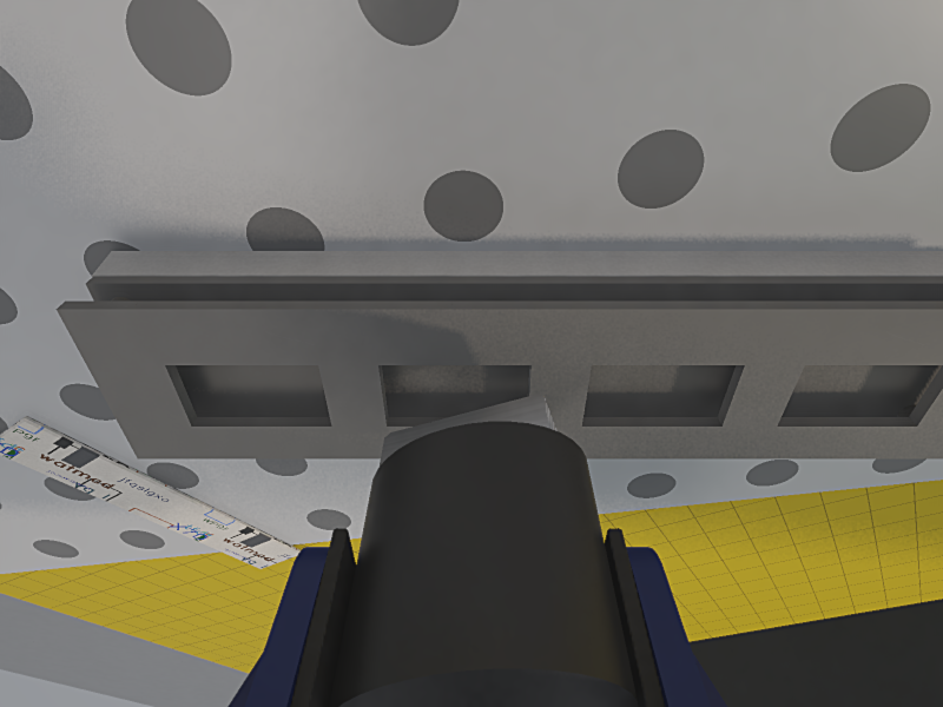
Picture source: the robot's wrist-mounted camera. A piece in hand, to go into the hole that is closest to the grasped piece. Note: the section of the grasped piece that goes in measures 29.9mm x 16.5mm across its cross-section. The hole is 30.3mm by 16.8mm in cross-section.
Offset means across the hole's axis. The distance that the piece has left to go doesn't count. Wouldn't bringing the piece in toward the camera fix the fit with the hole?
No

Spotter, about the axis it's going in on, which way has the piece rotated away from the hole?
Counterclockwise

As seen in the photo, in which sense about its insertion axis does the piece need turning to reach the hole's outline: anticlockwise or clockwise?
clockwise

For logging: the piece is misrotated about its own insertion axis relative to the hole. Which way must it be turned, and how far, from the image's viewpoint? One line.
clockwise 19.6 degrees

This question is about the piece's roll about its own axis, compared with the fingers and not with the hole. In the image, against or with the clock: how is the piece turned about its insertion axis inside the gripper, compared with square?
against the clock

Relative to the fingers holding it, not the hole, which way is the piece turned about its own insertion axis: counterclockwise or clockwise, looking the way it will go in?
Counterclockwise

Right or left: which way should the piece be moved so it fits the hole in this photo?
left

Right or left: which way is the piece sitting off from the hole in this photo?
right

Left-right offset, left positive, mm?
-4.4 mm
